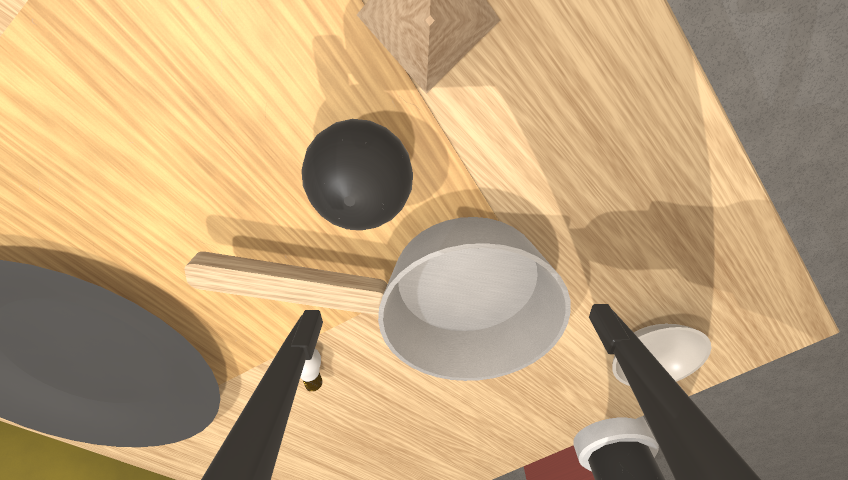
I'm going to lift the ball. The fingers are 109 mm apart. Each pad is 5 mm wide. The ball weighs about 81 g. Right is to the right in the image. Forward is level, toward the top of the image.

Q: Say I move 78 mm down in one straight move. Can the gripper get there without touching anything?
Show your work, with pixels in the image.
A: Path of the gripper's tip: (455, 313) to (445, 217)
Height above the table: 123 mm to 45 mm
After 67 mm, a finger hits the ball at (347, 225).
Answer: No

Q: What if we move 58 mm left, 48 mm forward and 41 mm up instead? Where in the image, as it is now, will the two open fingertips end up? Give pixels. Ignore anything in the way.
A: (8, 295) and (465, 285)

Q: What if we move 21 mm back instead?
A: (329, 350) and (577, 345)

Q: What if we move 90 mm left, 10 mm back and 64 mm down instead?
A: (194, 247) and (383, 243)

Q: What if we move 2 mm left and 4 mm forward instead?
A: (316, 309) and (588, 303)
